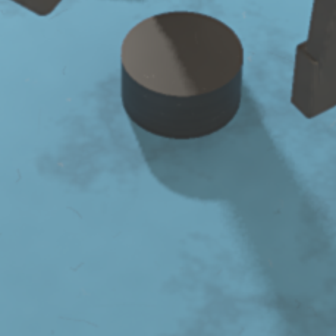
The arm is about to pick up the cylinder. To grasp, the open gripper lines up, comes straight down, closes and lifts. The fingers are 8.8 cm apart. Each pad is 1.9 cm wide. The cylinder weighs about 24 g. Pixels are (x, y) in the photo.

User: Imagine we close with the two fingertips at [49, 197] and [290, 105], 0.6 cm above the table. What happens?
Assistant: A finger catches its edge, and pushes it aside.
